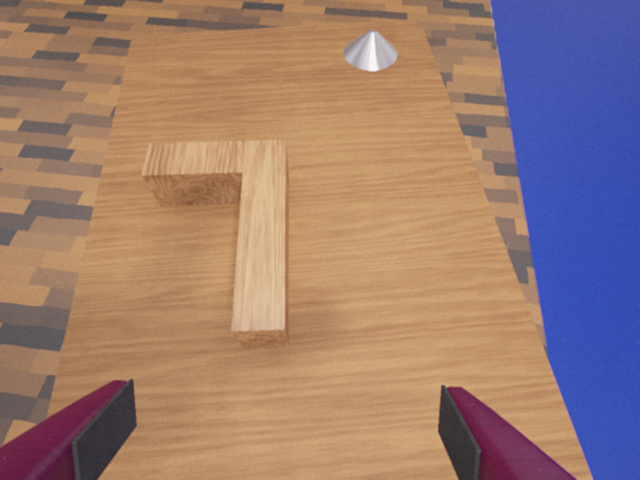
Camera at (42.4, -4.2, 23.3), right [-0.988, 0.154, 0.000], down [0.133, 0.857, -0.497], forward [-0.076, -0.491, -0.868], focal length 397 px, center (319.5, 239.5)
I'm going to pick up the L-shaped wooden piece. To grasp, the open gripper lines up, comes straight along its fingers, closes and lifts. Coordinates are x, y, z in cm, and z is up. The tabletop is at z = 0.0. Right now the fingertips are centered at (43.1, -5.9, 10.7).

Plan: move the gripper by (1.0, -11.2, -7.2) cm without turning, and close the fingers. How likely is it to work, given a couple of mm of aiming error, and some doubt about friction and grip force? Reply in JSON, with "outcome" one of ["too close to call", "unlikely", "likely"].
{"outcome": "too close to call"}
